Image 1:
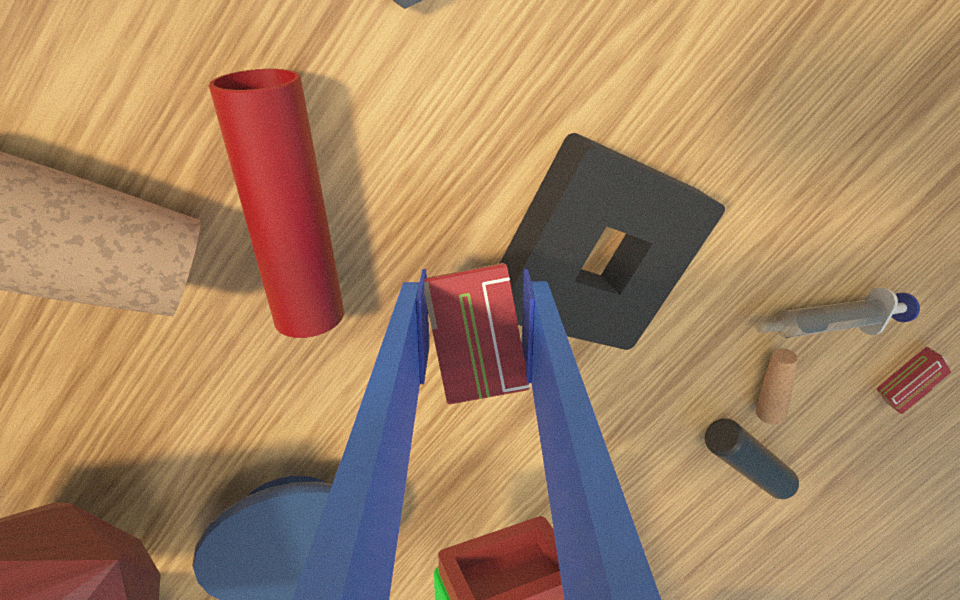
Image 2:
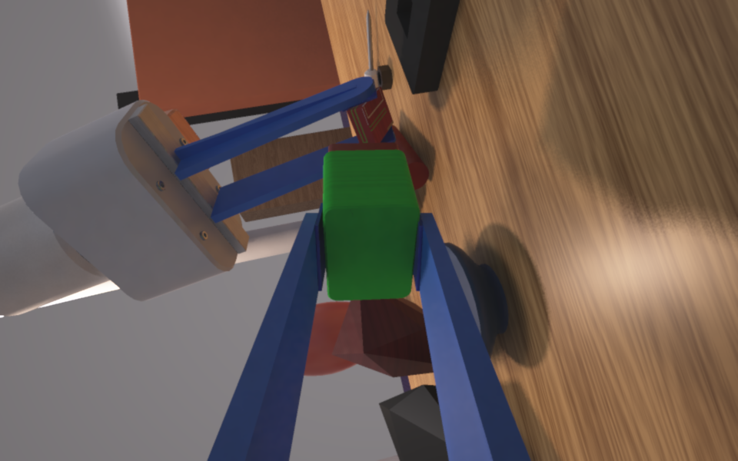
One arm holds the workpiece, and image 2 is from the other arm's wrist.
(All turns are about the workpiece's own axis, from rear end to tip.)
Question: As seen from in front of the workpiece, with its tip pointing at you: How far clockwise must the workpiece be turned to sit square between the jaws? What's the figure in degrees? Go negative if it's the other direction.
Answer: 2
